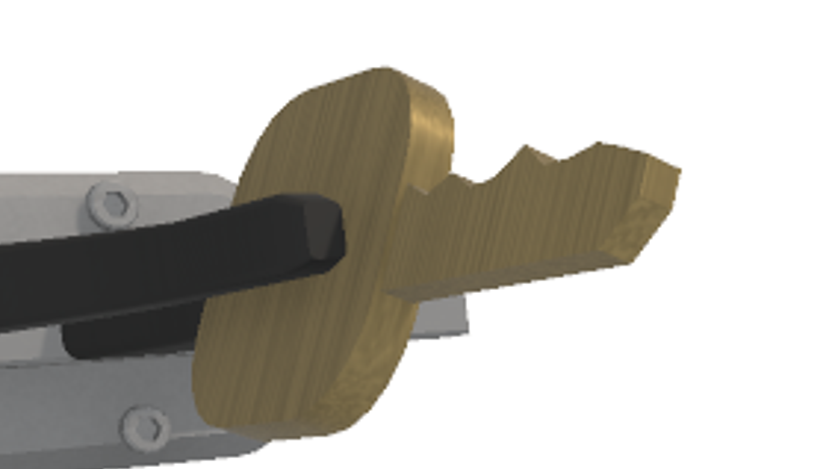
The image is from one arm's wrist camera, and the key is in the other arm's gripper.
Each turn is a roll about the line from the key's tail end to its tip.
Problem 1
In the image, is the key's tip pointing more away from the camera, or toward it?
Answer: Toward
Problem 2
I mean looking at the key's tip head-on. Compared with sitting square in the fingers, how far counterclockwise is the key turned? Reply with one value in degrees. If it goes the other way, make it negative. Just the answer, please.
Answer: -22.8
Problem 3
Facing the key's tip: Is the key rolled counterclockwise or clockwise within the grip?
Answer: Clockwise
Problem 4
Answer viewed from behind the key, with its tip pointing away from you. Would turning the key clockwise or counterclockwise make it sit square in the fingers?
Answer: Clockwise
